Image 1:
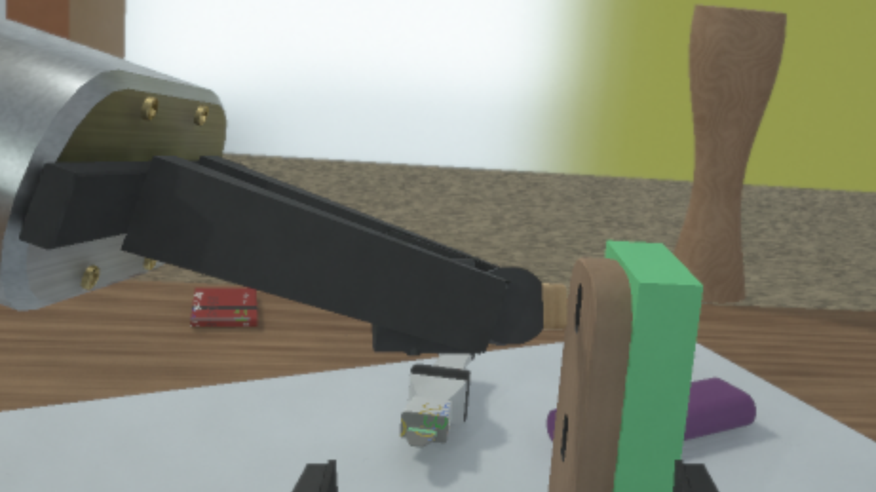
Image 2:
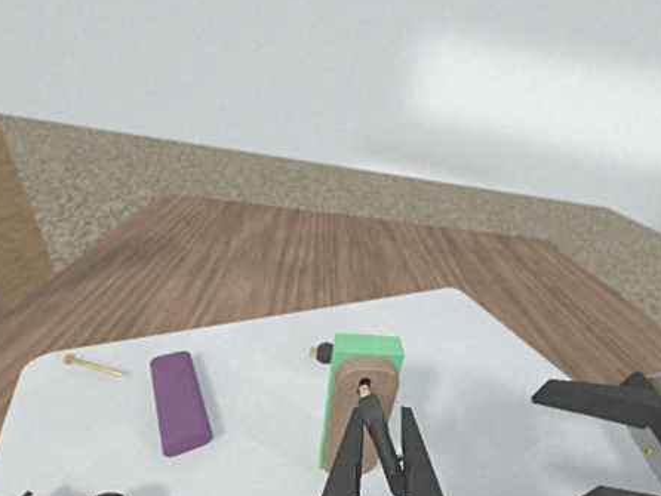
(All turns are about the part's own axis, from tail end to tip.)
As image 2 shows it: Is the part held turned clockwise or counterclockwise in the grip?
counterclockwise
